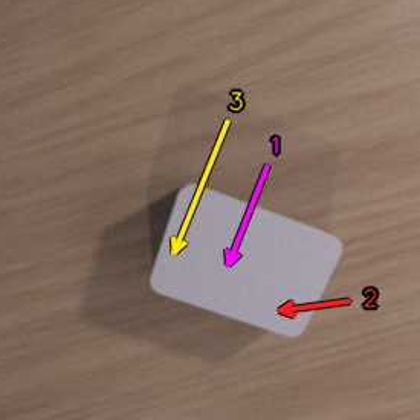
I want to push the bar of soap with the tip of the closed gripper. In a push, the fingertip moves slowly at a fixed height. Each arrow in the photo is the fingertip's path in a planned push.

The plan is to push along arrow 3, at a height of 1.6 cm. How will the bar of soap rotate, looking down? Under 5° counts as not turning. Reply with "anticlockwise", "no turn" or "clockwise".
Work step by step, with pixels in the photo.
The push goes from (227, 121) to (174, 252).
In the photo, it goes mostly down.
The center of mass is at (241, 260).
The push's line passes left of the center of mass.
Pushing down, left of the center of mass, turns it counterclockwise.
Answer: anticlockwise
